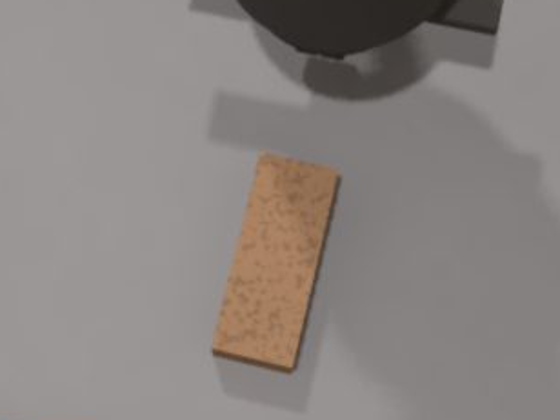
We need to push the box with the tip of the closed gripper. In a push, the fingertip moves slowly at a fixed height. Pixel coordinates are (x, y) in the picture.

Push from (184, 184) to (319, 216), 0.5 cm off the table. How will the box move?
It slides, and turns clockwise by about 45° (seen from above).
